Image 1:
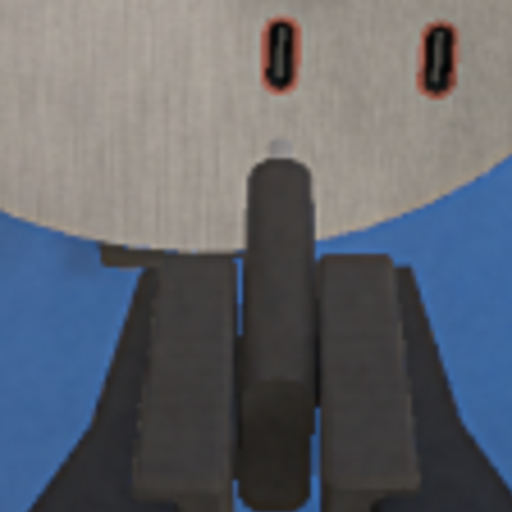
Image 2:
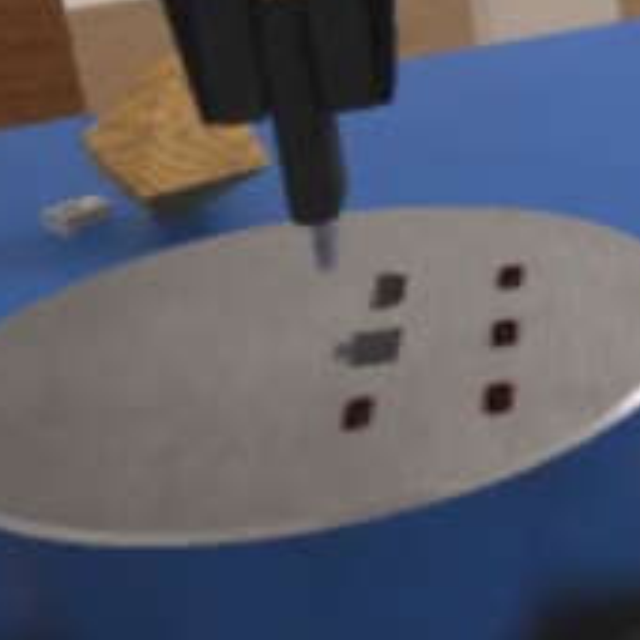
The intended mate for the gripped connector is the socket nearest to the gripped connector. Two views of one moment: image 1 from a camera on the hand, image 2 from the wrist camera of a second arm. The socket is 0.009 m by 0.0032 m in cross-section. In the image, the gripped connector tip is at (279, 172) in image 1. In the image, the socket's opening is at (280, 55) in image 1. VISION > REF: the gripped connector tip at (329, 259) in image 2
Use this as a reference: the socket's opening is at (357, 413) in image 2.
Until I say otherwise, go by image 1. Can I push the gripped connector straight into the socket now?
Yes. It's lined up and straight, so push it straight in.
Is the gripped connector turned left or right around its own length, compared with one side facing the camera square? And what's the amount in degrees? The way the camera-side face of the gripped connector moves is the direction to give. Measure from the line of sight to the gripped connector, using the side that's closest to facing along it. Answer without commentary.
Right, 1°
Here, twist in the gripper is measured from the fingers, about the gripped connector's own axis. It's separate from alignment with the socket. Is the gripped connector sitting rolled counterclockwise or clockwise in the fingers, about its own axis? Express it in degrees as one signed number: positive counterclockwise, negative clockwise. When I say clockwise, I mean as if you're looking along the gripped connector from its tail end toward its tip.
-3
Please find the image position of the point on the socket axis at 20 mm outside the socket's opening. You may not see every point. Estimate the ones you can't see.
(280, 164)
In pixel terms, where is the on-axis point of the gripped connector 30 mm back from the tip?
(276, 418)
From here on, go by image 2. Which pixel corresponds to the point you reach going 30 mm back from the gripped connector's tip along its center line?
(287, 23)
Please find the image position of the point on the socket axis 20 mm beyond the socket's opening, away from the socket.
(332, 267)
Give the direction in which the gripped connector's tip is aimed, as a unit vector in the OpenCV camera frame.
[0.11, 0.93, 0.34]
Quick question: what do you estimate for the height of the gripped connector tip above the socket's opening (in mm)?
21.1 mm
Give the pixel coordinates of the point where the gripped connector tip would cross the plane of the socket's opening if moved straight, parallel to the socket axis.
(356, 414)
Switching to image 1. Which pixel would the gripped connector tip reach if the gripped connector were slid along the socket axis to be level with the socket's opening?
(279, 56)
